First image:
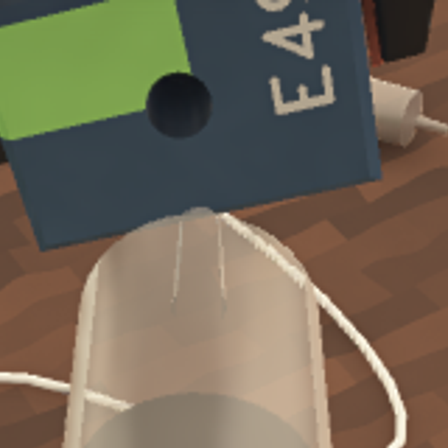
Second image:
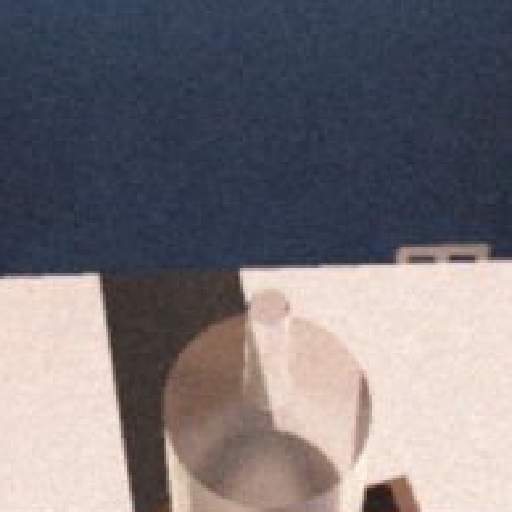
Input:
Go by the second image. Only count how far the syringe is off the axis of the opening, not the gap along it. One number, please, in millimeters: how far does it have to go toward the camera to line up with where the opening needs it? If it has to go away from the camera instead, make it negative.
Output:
+0.9 mm
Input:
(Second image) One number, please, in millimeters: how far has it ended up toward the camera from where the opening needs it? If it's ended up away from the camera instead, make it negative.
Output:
-0.9 mm
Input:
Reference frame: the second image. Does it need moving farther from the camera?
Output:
No.
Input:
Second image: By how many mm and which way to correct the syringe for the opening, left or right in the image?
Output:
2.4 mm left
